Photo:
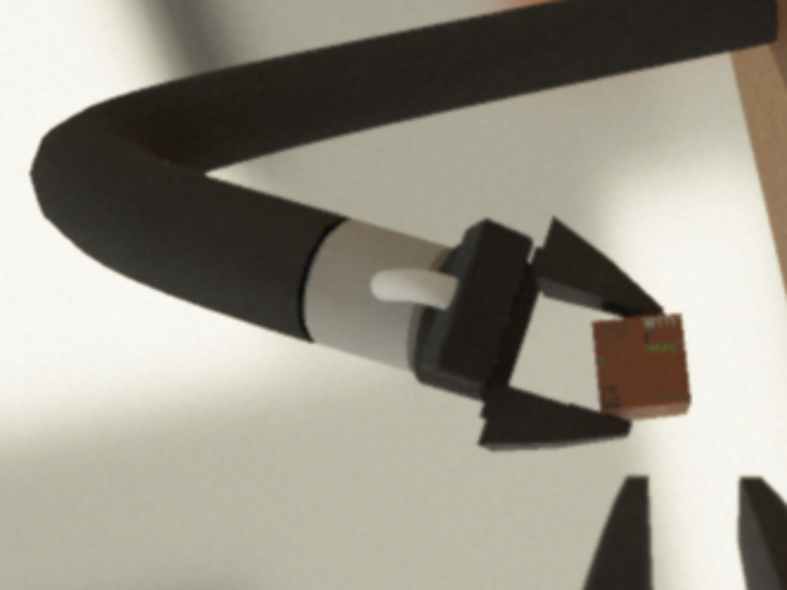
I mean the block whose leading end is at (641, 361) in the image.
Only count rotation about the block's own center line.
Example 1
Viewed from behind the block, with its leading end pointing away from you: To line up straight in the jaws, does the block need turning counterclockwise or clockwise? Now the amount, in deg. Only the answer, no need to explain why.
Counterclockwise, 23°
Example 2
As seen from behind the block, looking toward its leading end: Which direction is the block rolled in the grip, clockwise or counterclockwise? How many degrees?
Clockwise, 23°
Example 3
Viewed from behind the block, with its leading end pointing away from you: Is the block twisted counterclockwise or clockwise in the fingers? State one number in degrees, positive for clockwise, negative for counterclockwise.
23
